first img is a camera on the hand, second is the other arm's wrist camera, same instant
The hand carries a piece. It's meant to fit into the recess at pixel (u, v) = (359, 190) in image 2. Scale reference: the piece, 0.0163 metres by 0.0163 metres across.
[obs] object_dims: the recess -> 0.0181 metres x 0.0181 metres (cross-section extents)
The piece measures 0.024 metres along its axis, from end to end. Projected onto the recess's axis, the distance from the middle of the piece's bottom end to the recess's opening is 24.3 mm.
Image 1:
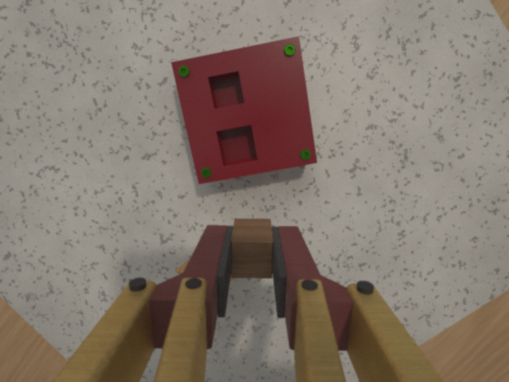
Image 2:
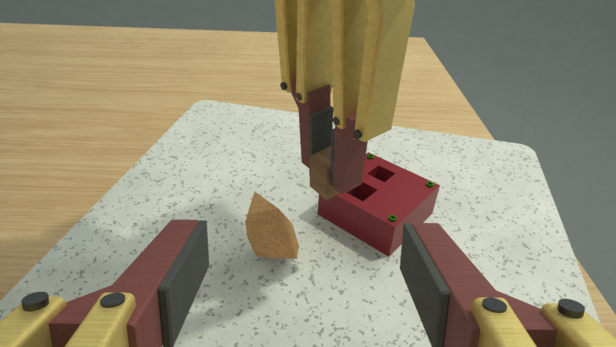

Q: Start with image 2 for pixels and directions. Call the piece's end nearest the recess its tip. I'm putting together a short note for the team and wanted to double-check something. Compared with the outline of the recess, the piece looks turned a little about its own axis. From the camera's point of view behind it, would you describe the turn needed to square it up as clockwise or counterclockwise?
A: Counterclockwise

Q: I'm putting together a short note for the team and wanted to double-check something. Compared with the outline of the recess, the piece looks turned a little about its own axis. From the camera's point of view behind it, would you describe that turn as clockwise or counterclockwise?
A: Clockwise

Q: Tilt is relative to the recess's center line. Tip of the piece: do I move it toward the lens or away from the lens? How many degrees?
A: Toward the lens, 4°

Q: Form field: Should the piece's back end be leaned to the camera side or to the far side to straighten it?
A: The back end should be leaned 4° to the far side.

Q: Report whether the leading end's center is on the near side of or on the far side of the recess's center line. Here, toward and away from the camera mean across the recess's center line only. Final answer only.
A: Near side

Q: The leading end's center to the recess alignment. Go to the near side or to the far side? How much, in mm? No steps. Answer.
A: Far side, 33.9 mm

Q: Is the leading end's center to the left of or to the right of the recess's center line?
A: Left

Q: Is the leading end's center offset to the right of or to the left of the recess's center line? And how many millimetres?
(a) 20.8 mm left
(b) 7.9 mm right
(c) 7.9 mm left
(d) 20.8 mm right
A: a
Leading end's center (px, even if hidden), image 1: (252, 234)
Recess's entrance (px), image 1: (237, 145)
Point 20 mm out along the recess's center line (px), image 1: (233, 149)
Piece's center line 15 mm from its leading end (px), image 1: (252, 249)
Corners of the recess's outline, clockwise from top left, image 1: (216, 131), (251, 124), (257, 160), (223, 166)
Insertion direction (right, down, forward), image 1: [0.02, -0.21, 0.98]
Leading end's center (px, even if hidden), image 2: (328, 188)
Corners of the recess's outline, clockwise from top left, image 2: (341, 190), (357, 179), (377, 189), (363, 201)
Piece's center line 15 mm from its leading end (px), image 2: (328, 169)
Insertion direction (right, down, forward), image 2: [-0.04, 0.81, 0.58]
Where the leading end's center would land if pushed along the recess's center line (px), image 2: (325, 218)
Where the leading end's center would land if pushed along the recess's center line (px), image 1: (253, 218)
